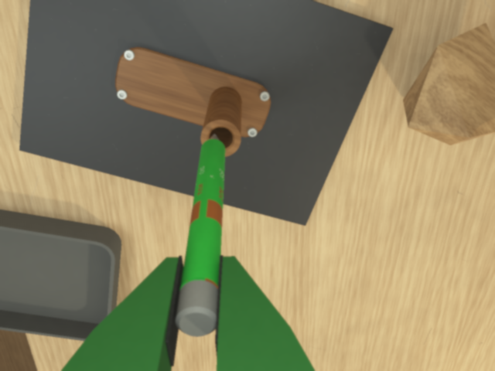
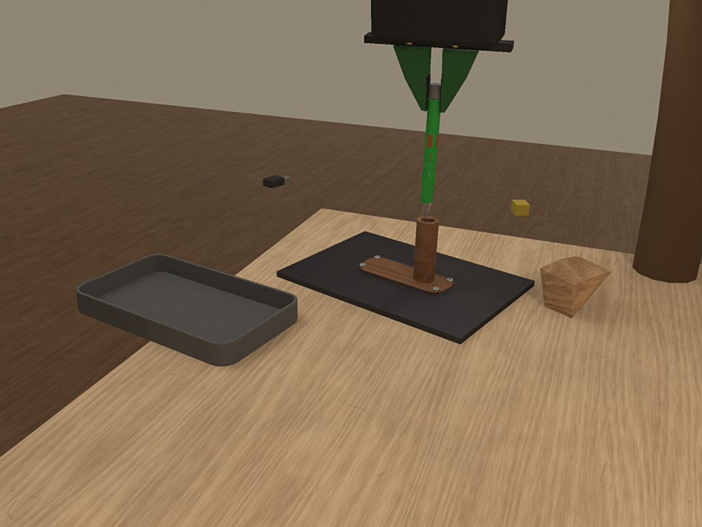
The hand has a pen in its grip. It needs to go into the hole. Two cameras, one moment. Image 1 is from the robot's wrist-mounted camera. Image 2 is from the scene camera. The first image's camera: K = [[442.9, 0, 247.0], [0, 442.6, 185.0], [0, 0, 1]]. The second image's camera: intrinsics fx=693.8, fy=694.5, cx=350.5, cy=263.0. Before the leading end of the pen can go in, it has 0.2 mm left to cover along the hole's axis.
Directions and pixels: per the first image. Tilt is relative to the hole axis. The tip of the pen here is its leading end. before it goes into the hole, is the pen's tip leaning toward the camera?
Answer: yes

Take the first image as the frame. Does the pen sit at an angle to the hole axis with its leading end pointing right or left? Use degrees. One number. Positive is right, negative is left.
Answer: -2

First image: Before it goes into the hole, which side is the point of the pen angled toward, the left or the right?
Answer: It's angled toward the left.

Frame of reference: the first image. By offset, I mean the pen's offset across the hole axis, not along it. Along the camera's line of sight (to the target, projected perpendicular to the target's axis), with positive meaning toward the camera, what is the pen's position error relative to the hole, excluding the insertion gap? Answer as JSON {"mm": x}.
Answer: {"mm": 1.4}

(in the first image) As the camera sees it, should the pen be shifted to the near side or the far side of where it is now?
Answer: the far side

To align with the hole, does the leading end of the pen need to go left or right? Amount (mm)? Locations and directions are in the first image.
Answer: right, 3.1 mm

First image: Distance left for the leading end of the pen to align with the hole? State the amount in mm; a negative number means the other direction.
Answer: -3.1

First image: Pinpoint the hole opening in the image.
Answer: (220, 138)

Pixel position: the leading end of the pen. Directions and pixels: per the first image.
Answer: (214, 135)

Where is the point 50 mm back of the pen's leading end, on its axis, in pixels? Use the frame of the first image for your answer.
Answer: (209, 191)

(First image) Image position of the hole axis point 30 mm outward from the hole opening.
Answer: (217, 167)

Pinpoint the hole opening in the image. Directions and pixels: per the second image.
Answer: (427, 219)

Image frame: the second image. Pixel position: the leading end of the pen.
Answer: (425, 218)

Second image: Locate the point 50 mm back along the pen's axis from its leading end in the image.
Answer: (429, 161)

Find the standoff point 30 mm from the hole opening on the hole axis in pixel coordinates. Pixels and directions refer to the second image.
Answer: (430, 185)

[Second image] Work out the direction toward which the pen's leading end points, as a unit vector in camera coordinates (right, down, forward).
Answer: [-0.03, 0.90, 0.45]

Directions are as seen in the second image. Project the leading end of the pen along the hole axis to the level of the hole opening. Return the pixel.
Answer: (425, 218)

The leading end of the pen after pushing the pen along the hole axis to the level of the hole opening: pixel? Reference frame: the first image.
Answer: (214, 135)
